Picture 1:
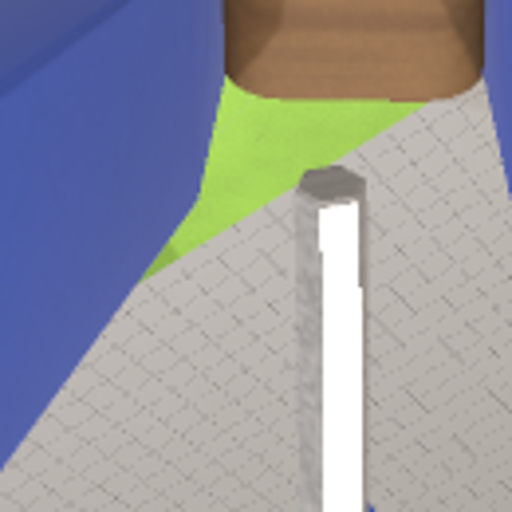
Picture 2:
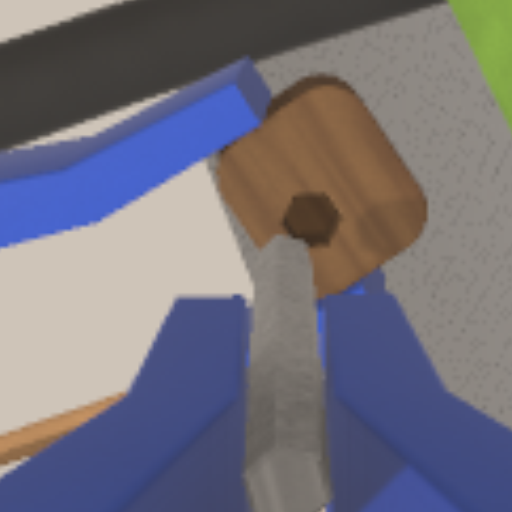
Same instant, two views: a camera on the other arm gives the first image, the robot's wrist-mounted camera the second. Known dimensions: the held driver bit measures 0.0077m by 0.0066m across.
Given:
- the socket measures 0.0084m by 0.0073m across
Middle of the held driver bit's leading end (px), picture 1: (330, 182)
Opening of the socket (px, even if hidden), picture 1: (332, 55)
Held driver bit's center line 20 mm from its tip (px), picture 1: (332, 353)
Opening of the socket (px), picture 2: (312, 220)
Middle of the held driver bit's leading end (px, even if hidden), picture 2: (284, 261)
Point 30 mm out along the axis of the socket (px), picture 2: (328, 272)
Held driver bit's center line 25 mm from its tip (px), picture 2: (285, 317)
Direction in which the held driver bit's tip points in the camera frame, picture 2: [0.01, -0.18, 0.98]
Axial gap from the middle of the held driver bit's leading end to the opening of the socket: 11.3 mm
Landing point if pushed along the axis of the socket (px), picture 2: (280, 242)
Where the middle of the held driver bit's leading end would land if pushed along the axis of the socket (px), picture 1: (329, 83)
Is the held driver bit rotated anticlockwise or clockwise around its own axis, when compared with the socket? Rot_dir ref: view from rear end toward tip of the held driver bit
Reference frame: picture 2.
Clockwise
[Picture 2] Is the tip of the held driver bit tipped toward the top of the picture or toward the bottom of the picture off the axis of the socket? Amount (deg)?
1 deg up
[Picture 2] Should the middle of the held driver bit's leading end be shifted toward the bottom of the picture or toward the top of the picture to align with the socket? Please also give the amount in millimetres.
3.0 mm up
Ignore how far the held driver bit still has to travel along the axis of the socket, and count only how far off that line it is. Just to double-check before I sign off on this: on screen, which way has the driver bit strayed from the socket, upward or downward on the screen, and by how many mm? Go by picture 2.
Downward, 3.0 mm
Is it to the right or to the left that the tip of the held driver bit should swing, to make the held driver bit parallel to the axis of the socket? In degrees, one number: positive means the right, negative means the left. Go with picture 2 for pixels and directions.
-2
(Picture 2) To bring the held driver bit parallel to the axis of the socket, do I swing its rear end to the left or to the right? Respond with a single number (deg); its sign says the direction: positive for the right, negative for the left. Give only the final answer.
2
